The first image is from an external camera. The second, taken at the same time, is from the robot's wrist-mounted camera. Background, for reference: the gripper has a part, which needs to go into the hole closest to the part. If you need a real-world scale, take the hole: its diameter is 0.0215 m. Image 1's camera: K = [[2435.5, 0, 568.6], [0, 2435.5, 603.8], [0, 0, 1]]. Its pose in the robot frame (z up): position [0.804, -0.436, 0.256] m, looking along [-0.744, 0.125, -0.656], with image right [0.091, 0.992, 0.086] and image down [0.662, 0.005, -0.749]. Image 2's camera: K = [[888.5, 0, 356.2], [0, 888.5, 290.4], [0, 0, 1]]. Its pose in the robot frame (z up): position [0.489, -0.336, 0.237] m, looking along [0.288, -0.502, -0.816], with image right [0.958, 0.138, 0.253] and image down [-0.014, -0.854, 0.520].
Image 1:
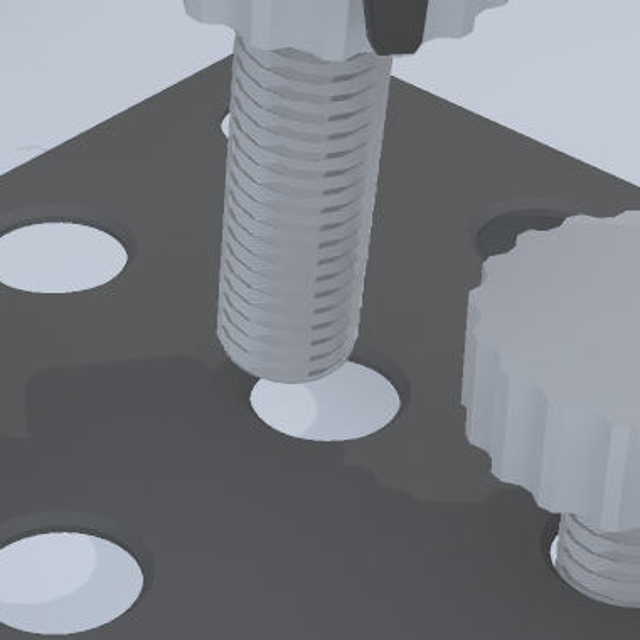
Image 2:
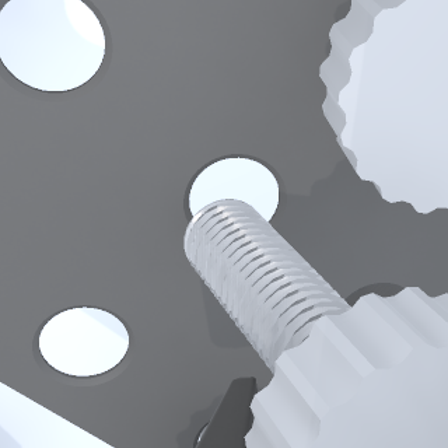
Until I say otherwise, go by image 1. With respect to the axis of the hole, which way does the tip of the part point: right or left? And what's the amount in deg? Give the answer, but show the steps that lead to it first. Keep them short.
Tip at (286, 334)
50 mm back along its center line: (312, 66)
If it were straight, that would be at (290, 12)
The difference has a component of 22.8 px right
At about 7.97 px/mm, that's 22.8 / 7.97 = 2.9 mm
Its rear end leans asin(2.9 / 50) = 3° that way, so its tip points left
Answer: Left, 3 degrees

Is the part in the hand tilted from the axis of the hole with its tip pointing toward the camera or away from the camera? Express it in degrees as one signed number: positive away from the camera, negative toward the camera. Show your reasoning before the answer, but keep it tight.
If it were straight, the part would be seen about 55° from end-on
It's seen about 42° from end-on
Its rear end leans 55 - 42 = 13° toward the camera, so its tip points away from the camera
Answer: 13

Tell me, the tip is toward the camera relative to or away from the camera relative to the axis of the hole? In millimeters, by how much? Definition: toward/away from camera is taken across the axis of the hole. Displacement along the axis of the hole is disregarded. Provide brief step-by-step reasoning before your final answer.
Image 1: tip at (286, 334), hole at (325, 388)
Image 2: tip at (223, 236), hole at (235, 202)
Let g be the gap along the axis, d the offset away from image 1's camera, and s the offset to the right in image 1
s ≈ -5.6 mm
In image 1 it looks 7.4 mm out along the axis: 0.8 g + 0.59 d + 0.01 s = 7.4
In image 2 it looks -5.2 mm across the axis (right is positive): -0.93 d + 0.36 s = -5.2
Solving: g = 6.8 mm, d = 3.4 mm
Answer: Away, 3.4 mm

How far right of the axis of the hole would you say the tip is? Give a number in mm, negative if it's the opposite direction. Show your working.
Tip at (286, 334), hole at (325, 388)
Gap along the axis ≈ 6.7 mm
Pushed straight in, it lands at (286, 373)
Its miss has a component of 39.8 px left
Scale that way ≈ 7.05 px/mm
Offset = 39.8 / 7.05 = 5.6 mm
Answer: -5.6
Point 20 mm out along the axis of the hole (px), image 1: (328, 270)
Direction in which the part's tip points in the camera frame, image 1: [-0.16, 0.58, 0.80]
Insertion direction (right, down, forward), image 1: [-0.09, 0.75, 0.66]
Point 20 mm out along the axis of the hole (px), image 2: (249, 242)
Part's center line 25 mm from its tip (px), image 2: (265, 285)
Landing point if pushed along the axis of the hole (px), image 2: (219, 223)
